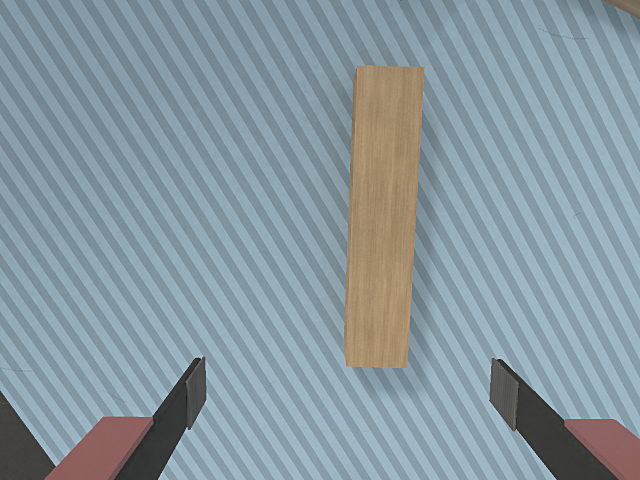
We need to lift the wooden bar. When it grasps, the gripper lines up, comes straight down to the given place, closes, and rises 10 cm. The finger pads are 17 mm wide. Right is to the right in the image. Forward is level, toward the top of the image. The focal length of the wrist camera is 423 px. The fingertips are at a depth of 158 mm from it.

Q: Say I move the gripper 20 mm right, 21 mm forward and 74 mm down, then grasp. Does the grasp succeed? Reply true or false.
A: false
